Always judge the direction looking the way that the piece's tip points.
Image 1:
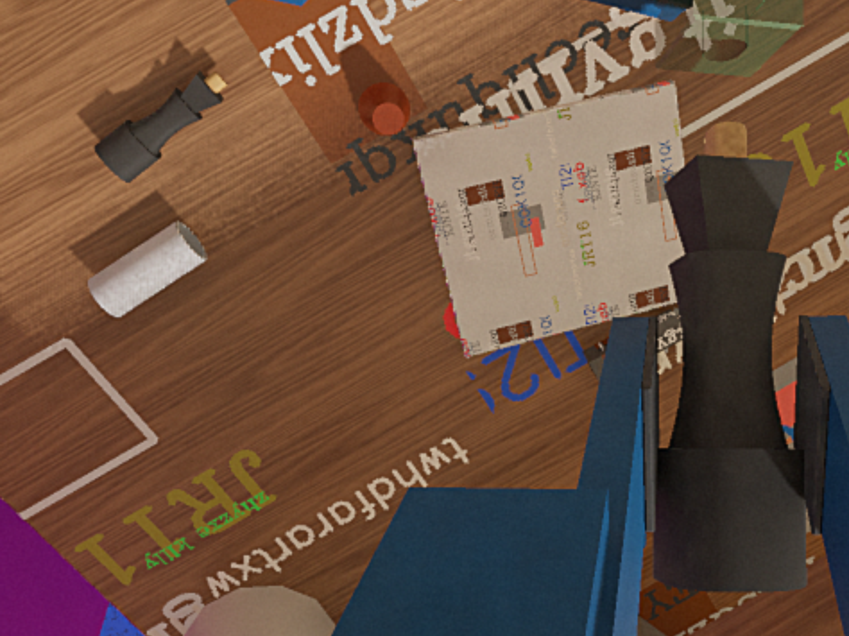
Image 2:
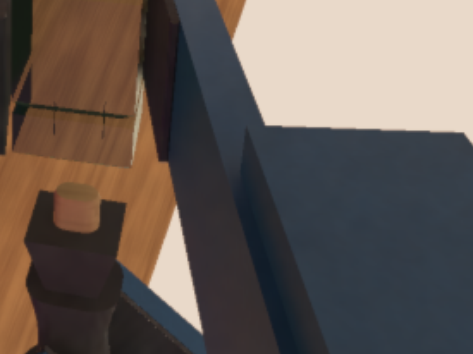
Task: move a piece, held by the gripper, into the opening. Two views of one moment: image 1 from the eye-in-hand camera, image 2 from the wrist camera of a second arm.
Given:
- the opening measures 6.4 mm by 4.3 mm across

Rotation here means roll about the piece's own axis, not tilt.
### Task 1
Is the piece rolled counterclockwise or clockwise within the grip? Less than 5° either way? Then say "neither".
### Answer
clockwise
